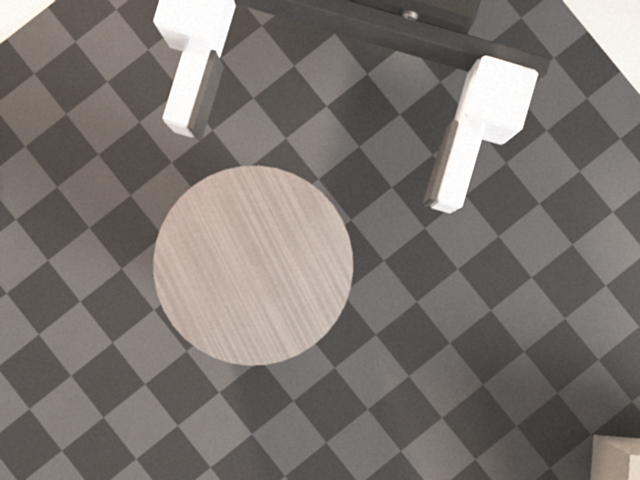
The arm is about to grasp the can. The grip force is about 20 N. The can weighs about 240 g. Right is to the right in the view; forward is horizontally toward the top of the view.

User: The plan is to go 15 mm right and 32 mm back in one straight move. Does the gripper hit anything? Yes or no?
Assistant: Yes
